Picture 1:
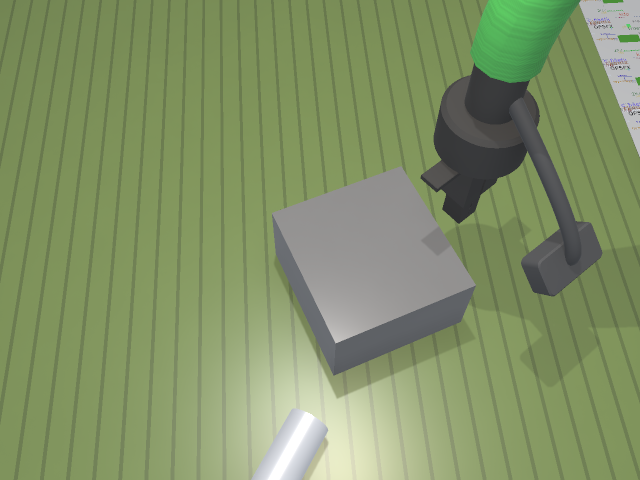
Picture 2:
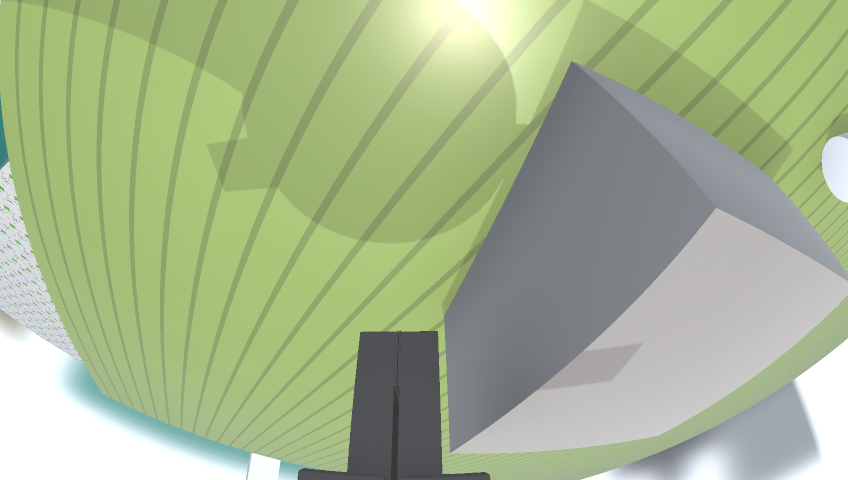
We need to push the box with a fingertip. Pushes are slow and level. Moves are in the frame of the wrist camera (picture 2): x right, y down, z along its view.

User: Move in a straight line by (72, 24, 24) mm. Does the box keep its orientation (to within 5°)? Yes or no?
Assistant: No

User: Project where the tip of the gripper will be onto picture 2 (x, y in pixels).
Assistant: (572, 379)

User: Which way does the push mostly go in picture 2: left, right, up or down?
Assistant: right

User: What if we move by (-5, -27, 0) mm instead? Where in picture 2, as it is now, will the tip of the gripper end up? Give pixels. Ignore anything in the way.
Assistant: (385, 269)

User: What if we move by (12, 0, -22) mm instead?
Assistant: (439, 372)
